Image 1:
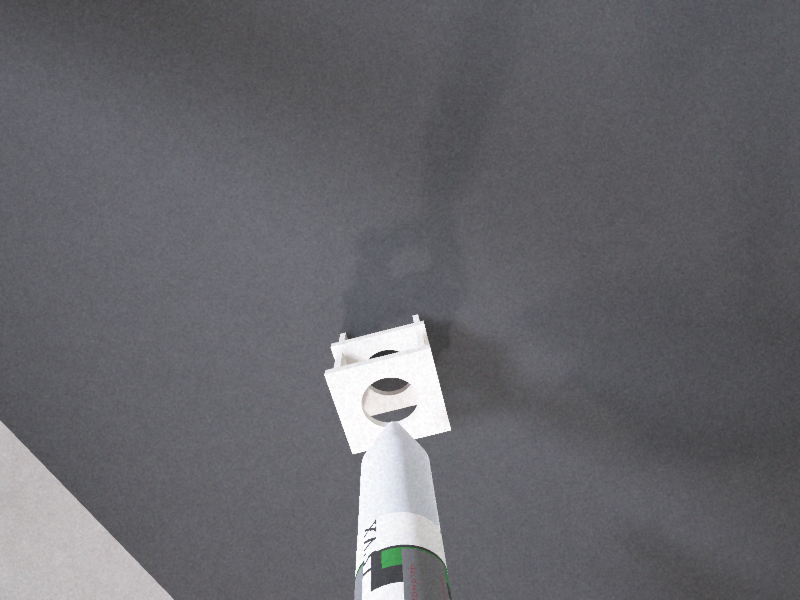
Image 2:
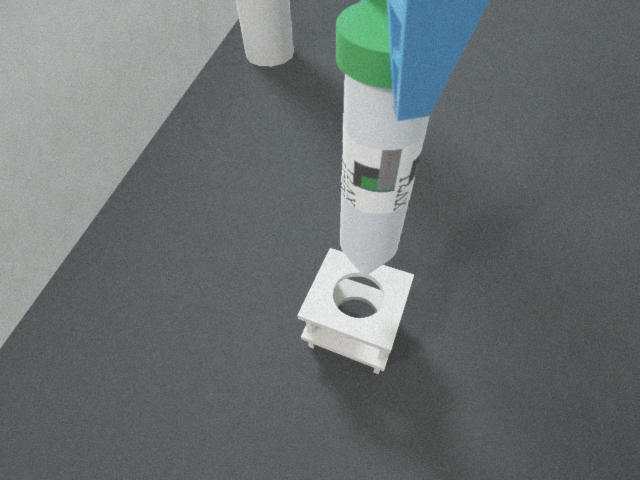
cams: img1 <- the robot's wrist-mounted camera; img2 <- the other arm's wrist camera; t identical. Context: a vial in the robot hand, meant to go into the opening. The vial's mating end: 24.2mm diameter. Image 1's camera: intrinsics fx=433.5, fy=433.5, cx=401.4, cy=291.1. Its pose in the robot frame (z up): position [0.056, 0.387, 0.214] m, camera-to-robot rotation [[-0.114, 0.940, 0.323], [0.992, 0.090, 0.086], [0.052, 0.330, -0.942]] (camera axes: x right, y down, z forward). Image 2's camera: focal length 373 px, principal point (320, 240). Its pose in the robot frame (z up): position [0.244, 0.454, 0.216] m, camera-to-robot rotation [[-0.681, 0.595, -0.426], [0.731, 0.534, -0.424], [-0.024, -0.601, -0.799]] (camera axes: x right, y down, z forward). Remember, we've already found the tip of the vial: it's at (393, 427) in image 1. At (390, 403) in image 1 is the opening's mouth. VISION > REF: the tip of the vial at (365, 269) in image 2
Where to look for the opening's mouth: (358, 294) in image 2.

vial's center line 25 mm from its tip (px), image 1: (396, 473)
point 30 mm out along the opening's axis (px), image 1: (392, 448)
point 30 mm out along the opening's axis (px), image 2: (362, 261)
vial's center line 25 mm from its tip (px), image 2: (369, 236)
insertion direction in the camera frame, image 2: [0.02, 0.60, 0.80]
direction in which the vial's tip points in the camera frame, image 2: [0.02, 0.60, 0.80]
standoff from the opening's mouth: 20.9 mm
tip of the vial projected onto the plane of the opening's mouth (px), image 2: (362, 291)
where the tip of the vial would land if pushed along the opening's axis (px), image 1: (392, 398)

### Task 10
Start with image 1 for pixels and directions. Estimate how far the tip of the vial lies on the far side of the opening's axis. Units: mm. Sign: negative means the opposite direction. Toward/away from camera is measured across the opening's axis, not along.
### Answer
-2.4
